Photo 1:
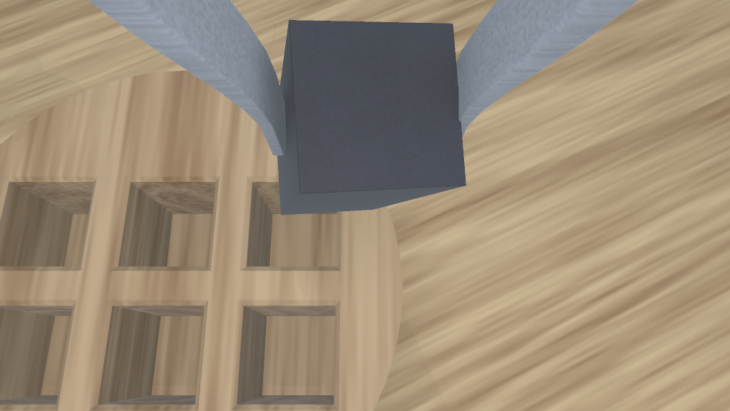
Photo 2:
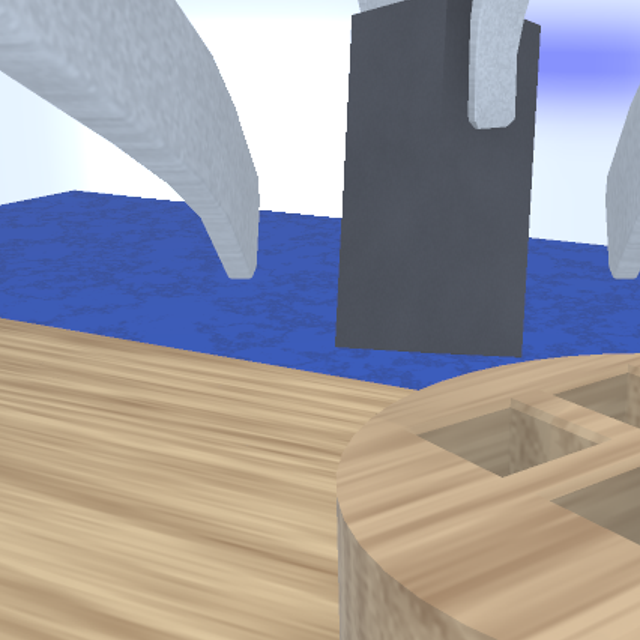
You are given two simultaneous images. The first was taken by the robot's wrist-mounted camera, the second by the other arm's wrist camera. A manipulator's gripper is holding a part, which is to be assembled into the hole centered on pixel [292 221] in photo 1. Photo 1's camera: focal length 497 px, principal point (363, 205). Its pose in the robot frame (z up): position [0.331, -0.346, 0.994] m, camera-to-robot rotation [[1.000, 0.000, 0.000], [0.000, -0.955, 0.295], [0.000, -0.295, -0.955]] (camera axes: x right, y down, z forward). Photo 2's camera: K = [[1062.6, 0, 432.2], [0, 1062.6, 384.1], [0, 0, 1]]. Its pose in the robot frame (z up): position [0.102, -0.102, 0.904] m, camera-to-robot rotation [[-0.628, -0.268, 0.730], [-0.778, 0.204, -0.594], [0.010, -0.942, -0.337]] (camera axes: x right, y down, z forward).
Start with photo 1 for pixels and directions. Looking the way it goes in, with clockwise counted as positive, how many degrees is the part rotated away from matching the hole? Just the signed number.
-5
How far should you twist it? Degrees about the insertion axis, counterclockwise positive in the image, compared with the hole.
-5
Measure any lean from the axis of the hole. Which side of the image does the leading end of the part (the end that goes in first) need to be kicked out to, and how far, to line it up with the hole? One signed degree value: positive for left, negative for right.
-7°
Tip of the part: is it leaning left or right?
Left.
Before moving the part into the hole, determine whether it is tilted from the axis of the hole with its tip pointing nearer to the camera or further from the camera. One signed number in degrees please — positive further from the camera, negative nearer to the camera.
16
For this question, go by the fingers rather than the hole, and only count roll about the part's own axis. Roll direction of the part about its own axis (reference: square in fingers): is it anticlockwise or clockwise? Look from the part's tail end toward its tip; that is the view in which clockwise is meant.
Anticlockwise
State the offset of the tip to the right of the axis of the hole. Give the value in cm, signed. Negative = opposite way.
1.96
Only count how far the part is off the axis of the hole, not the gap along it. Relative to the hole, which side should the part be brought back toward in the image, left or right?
Left
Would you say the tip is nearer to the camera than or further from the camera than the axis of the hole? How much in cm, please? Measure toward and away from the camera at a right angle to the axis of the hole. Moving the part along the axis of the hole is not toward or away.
1.01 cm further
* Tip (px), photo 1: (325, 165)
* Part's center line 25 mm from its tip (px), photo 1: (334, 155)
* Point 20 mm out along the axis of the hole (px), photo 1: (285, 208)
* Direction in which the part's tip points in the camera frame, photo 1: [-0.21, 0.07, 0.98]
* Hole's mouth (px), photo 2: (506, 434)
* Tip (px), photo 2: (428, 352)
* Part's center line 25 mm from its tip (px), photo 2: (433, 260)
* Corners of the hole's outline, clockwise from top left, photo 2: (412, 429), (510, 401), (602, 438), (502, 473)
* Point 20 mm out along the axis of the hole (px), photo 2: (509, 365)
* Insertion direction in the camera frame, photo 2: [-0.01, 0.94, 0.34]
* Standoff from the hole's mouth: 2.31 cm
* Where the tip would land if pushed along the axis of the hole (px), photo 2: (427, 431)
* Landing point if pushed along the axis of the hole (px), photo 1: (329, 185)
